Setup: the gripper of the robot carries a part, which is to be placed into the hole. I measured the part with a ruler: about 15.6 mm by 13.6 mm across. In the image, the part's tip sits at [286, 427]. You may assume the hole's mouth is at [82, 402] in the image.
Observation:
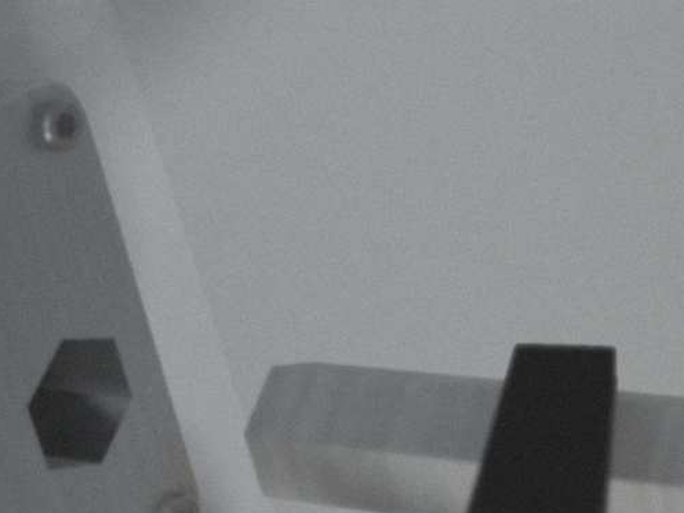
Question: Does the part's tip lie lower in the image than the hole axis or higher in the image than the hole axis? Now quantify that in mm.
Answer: 0.1 mm higher
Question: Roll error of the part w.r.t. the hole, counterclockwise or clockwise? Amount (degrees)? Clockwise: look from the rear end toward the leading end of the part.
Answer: 1° counterclockwise
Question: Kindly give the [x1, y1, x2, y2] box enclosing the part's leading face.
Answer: [245, 366, 324, 490]
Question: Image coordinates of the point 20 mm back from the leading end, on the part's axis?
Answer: [445, 445]
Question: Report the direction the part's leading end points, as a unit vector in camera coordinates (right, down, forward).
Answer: [-0.91, 0.00, 0.42]
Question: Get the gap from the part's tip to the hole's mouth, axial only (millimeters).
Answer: 29.1
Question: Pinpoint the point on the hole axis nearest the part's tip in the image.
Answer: [286, 427]
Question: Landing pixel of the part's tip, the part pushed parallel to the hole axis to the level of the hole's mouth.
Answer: [82, 402]
